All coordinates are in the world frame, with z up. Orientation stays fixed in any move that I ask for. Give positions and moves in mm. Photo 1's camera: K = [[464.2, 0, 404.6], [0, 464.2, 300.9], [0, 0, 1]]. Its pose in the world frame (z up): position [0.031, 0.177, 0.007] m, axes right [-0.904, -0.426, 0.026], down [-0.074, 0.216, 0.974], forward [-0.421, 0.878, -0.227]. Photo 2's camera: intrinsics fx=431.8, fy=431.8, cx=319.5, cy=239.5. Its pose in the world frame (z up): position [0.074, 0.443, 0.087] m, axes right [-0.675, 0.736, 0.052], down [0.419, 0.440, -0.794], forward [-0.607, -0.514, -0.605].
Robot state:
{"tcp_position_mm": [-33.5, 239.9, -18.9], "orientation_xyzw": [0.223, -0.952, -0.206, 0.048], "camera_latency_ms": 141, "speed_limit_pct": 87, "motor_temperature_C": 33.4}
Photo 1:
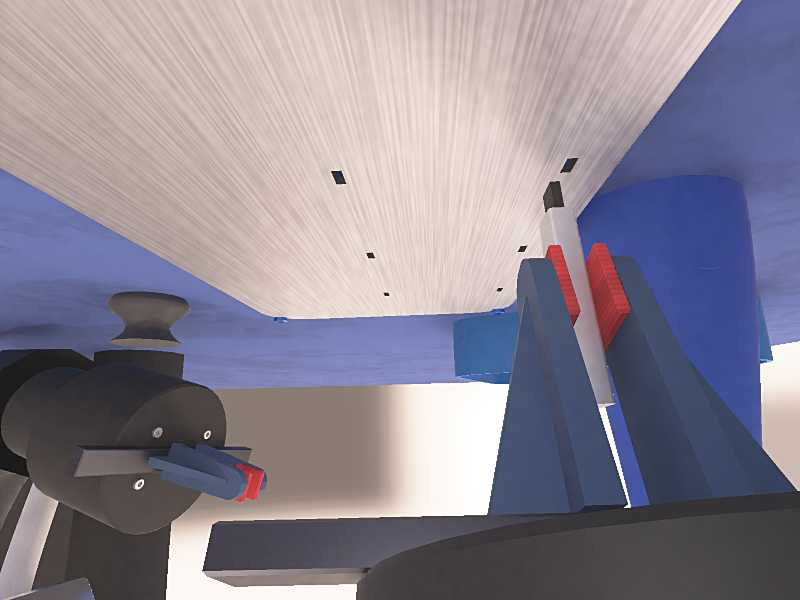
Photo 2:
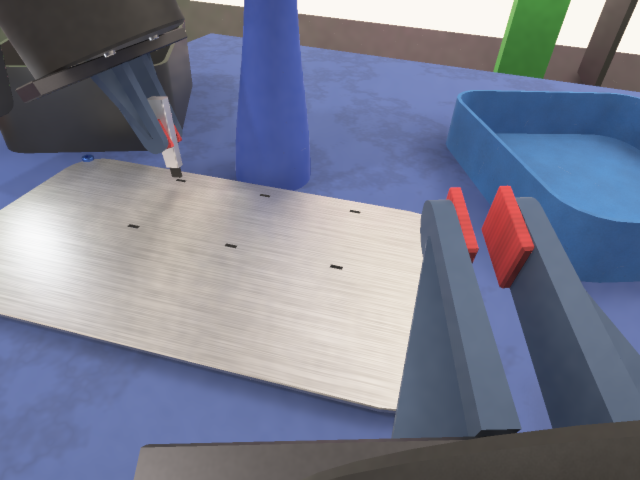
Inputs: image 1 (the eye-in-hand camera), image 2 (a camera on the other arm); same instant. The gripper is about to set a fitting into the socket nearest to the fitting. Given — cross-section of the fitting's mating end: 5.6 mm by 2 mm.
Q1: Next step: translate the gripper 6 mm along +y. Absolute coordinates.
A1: [-33.5, 245.9, -18.9]

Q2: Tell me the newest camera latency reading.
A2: 141 ms

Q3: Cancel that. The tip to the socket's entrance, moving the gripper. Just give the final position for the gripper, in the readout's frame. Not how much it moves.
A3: [-36.7, 237.5, -23.6]
